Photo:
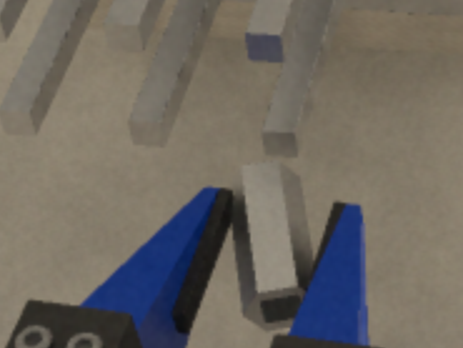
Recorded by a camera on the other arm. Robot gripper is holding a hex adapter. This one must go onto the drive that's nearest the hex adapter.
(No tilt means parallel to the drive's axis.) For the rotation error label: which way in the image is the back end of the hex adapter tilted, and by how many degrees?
Right, 19°
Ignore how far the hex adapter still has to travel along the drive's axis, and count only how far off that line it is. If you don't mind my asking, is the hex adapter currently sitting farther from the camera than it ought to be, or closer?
farther
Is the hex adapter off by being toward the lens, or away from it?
Away from the lens, 2.8 mm.
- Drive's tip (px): [279, 144]
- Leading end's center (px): [263, 182]
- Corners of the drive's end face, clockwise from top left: [260, 130], [295, 133], [298, 158], [264, 155]
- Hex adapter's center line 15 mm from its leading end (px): [273, 248]
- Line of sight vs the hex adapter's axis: 50 deg
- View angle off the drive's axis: 48 deg
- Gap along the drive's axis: 7.4 mm
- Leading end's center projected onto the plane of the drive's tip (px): [272, 153]
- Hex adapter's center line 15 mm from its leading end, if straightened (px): [244, 245]
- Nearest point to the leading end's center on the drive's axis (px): [270, 173]
